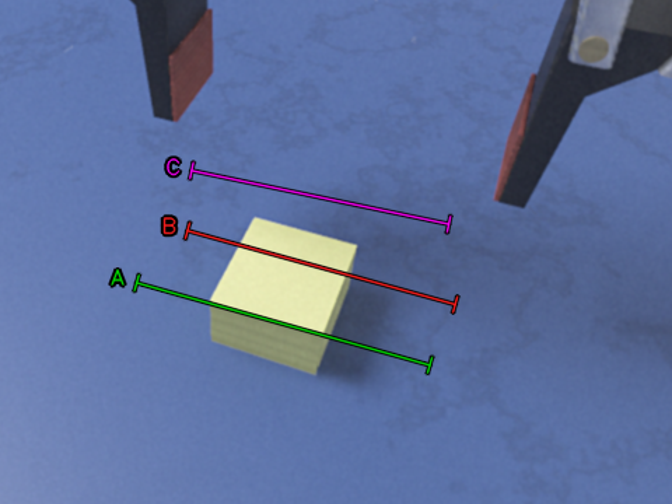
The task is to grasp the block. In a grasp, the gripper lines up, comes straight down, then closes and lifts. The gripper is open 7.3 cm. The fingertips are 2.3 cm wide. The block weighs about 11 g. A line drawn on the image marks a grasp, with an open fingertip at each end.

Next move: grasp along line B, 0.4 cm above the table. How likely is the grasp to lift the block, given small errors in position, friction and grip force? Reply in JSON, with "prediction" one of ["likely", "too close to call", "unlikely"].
{"prediction": "likely"}
